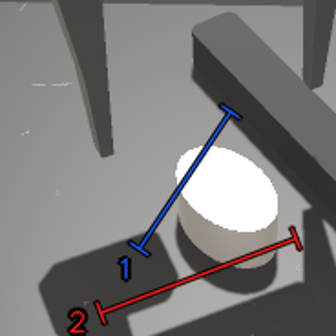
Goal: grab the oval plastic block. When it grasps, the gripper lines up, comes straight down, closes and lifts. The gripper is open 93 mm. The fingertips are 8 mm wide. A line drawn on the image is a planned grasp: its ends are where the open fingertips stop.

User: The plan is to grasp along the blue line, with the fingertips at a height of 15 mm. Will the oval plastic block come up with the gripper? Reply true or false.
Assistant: false
